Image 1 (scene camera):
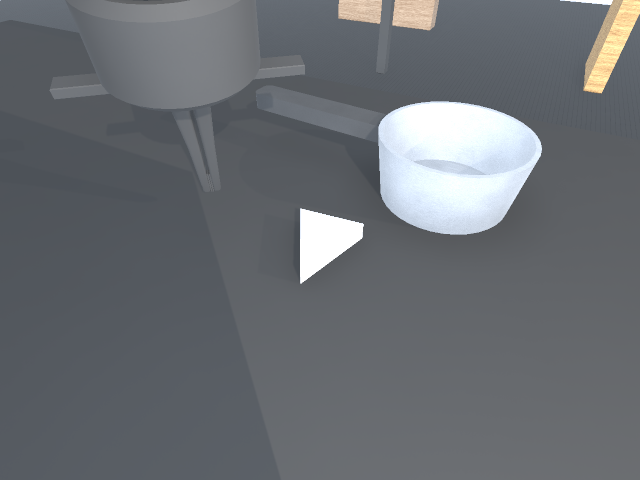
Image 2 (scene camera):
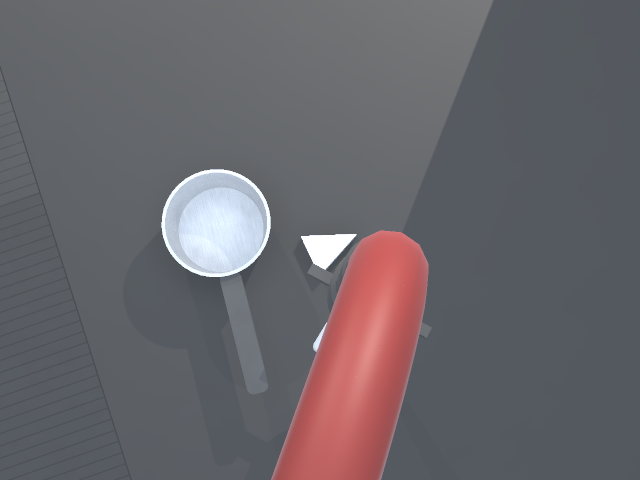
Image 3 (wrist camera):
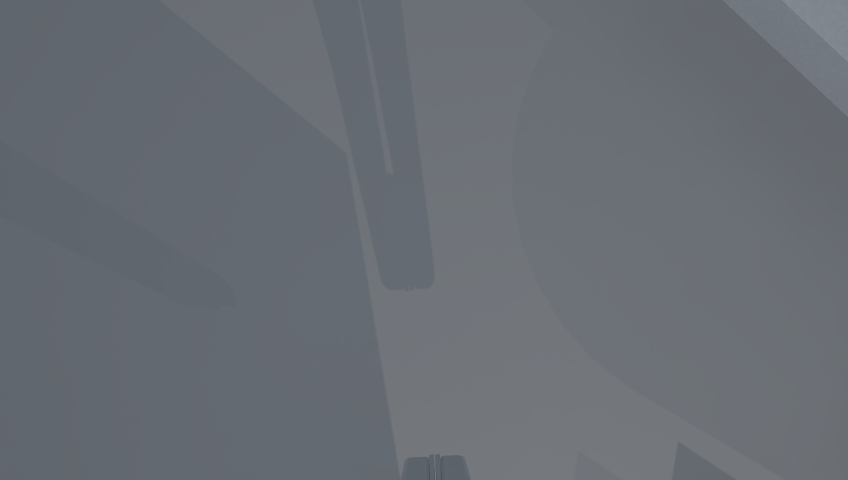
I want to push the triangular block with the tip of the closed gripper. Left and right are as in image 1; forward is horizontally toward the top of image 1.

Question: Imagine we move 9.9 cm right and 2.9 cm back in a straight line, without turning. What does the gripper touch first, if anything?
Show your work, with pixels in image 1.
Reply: Path of the gripper's tip: [212, 189] to [352, 214]
Height above the table: 2.6 cm to 2.6 cm
Nothing is in the way.
Answer: Nothing
